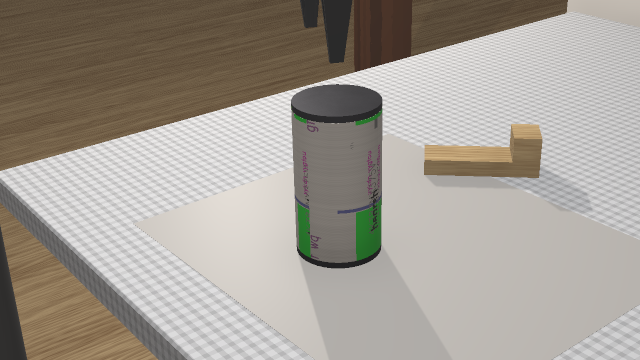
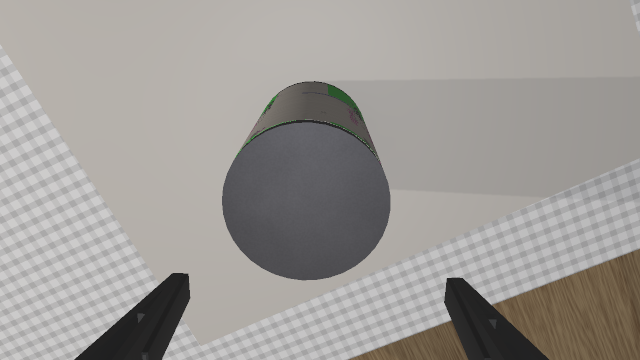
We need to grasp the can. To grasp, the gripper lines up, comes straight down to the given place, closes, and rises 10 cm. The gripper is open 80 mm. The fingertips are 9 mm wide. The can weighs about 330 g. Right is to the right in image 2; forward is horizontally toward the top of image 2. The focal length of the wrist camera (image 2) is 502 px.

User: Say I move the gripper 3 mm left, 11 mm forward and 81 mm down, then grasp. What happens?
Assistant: It's held firmly, and lifts cleanly.

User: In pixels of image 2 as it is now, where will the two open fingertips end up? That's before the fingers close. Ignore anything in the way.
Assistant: (225, 174) and (399, 177)
